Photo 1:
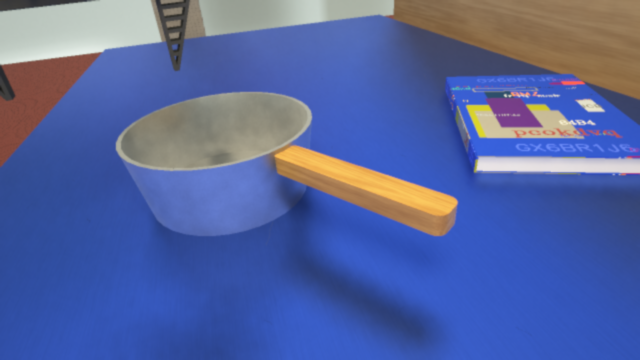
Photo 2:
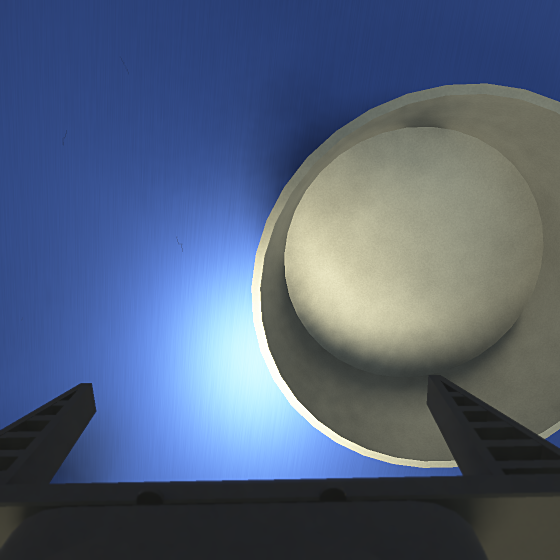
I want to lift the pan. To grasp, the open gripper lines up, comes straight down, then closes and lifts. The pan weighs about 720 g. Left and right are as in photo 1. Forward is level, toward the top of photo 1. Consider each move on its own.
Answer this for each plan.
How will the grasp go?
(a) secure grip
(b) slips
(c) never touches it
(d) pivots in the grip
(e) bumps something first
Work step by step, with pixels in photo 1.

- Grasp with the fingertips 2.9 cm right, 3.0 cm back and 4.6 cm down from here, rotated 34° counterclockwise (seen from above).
Open fingertips: [70, 194] and [197, 129]
Their height above the table: 7.2 cm
Way in: clear.
Between the pads: nothing. They close 0.7 cm short of it.
Answer: c

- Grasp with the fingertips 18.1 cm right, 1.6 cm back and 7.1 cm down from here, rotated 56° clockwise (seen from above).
Open fingertips: [303, 152] and [428, 180]
Their height above the table: 4.7 cm
Way in: a finger hits the pan at [301, 129].
Answer: e
